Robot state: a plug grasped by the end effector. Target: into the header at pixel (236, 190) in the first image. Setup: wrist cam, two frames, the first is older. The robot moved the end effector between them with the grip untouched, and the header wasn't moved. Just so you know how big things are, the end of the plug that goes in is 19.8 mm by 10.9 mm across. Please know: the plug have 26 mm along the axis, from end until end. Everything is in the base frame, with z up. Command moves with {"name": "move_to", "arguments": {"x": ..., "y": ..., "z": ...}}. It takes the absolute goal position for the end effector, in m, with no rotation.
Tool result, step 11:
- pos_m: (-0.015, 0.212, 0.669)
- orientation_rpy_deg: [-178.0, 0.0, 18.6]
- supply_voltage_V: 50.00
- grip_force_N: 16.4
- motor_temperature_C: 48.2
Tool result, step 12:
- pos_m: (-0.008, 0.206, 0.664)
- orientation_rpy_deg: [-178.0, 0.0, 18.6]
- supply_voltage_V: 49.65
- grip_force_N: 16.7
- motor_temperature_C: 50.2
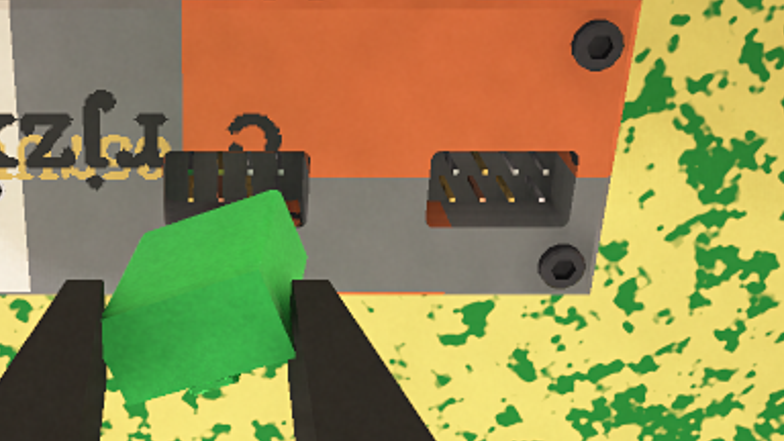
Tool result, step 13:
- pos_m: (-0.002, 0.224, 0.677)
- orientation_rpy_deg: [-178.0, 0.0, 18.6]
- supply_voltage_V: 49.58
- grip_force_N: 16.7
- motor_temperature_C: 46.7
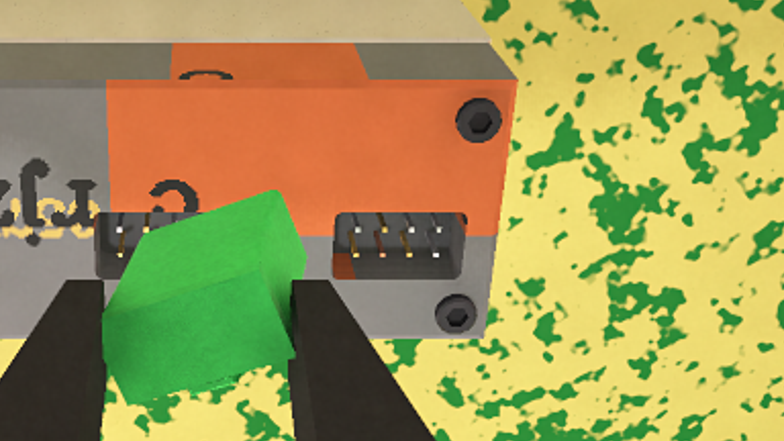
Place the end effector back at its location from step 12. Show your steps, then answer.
Now at (-0.002, 0.224, 0.677)
Move by (-0.006, -0.018, -0.013)
x: -0.002 - 0.006 = -0.008
y: 0.224 - 0.018 = 0.206
z: 0.677 - 0.013 = 0.664
Final answer: {"name": "move_to", "arguments": {"x": -0.008, "y": 0.206, "z": 0.664}}
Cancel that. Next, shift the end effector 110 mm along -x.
{"name": "move_to", "arguments": {"x": -0.112, "y": 0.224, "z": 0.677}}
